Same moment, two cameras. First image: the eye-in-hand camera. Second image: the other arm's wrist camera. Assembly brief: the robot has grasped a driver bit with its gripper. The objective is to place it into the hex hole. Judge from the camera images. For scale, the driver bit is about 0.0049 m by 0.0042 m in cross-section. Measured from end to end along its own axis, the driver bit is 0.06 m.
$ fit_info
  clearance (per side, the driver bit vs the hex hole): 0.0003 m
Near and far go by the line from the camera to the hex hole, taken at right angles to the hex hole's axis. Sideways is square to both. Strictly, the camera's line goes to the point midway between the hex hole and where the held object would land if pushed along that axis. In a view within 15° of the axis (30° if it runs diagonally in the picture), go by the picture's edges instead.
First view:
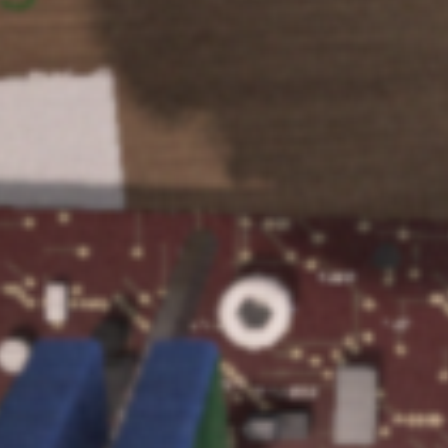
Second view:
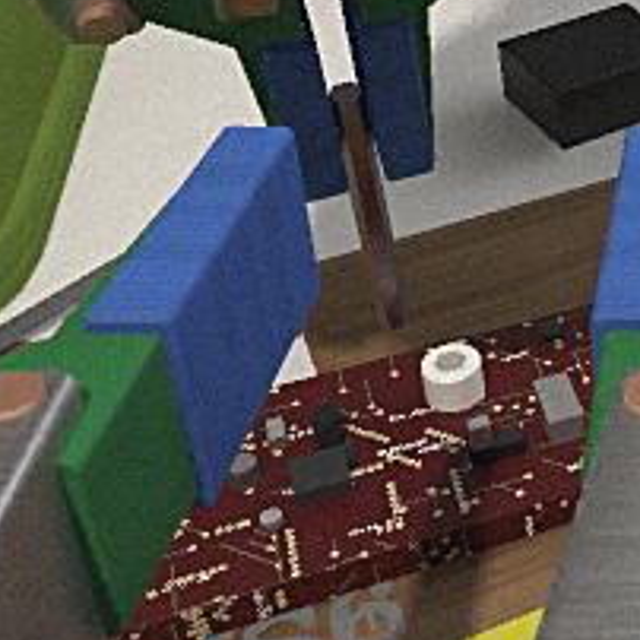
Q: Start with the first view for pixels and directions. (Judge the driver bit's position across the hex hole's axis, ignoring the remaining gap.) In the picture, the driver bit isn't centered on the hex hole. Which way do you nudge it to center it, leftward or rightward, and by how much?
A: Rightward, 7 mm

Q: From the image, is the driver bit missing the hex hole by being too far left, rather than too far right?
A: Yes

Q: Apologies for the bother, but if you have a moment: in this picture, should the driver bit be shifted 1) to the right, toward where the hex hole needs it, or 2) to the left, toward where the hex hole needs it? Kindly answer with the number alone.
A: 1

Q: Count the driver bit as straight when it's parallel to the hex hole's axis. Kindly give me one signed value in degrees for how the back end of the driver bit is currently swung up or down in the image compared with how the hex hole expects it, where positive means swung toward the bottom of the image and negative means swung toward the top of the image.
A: +20°

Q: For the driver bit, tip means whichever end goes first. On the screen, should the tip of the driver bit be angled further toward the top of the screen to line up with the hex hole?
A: No

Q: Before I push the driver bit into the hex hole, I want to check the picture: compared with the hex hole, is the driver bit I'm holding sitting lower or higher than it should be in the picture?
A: higher

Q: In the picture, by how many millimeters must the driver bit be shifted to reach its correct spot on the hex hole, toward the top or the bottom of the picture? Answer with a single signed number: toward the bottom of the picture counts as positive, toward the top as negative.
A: +10 mm

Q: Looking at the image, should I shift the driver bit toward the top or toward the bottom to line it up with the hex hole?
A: Shift it toward the bottom of the image.

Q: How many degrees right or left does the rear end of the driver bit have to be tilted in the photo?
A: 2° right.

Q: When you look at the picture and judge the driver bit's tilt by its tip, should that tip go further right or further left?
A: The tip should go further left.
